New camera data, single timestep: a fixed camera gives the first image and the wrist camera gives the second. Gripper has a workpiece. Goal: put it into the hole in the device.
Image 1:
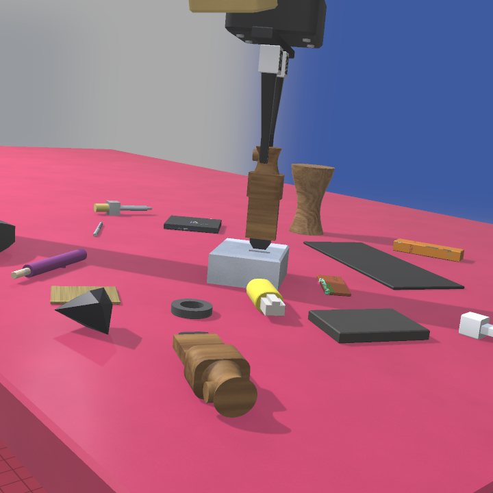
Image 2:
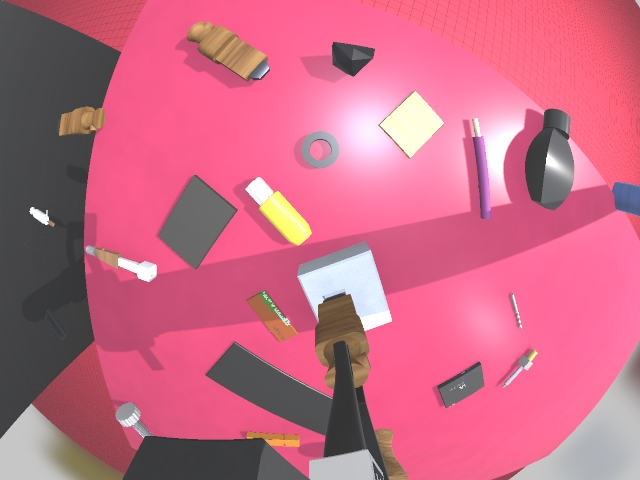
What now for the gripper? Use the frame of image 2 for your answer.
It's lined up and straight, so slide it straight in.

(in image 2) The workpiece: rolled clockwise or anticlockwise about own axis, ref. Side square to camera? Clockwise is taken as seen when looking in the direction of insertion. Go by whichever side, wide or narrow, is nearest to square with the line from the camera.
anticlockwise
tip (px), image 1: (259, 248)
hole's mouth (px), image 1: (259, 251)
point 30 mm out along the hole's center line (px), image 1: (263, 209)
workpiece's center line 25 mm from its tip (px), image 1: (262, 213)
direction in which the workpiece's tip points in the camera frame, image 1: [-0.08, 0.98, 0.20]
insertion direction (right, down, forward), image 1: [-0.08, 0.98, 0.20]
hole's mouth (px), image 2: (334, 296)
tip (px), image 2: (334, 297)
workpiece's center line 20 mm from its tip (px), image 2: (337, 313)
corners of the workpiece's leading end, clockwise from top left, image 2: (327, 297), (340, 293), (342, 297), (329, 302)
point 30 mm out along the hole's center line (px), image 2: (338, 321)
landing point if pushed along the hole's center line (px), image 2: (334, 296)
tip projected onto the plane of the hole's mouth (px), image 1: (259, 251)
